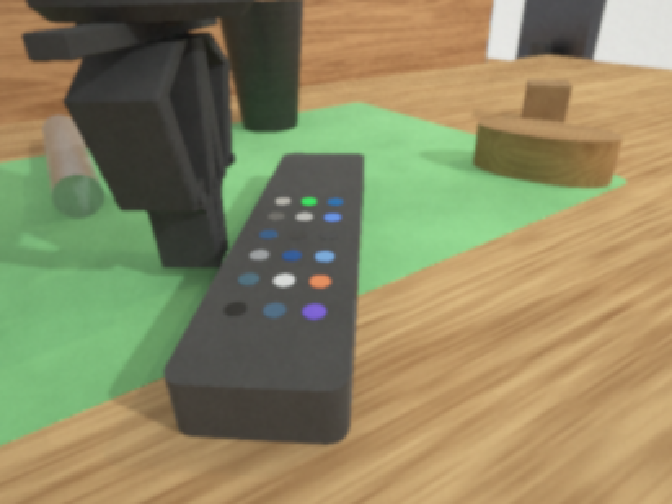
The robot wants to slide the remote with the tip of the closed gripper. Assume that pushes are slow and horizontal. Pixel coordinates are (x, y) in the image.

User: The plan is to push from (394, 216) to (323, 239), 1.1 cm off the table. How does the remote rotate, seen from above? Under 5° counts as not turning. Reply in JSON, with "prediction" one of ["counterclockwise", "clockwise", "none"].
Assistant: {"prediction": "none"}
